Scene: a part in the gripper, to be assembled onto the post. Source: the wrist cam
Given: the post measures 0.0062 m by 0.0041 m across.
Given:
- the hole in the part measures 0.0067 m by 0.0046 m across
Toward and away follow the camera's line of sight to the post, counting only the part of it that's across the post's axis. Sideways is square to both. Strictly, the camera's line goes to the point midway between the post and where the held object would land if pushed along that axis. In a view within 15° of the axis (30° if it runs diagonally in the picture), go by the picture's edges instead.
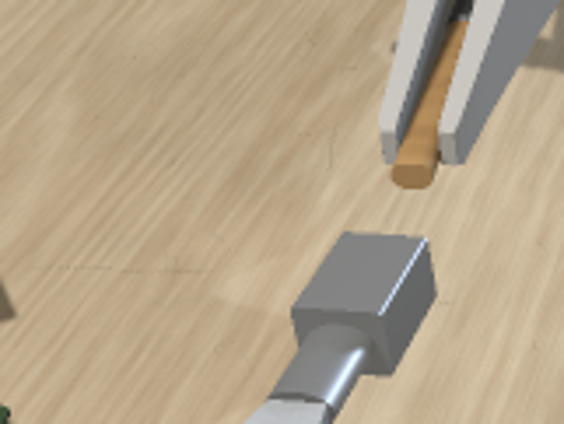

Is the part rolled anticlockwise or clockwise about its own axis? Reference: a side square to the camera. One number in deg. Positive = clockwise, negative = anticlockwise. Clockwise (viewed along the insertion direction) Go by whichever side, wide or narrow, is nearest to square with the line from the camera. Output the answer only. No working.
-34
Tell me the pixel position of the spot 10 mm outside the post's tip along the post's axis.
(397, 213)
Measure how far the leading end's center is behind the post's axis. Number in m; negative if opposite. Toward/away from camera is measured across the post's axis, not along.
-0.0037
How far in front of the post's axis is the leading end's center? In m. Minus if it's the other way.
+0.0037
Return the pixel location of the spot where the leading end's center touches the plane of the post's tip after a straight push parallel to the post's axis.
(428, 159)
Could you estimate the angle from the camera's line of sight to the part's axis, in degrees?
39°
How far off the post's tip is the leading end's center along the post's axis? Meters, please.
0.0267 m
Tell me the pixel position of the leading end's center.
(390, 264)
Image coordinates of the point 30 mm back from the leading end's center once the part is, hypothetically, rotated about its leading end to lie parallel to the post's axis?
(336, 409)
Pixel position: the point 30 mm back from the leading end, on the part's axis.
(302, 406)
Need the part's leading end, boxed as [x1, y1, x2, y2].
[341, 230, 438, 297]
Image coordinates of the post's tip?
(411, 176)
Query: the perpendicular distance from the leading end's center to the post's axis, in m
0.0040 m
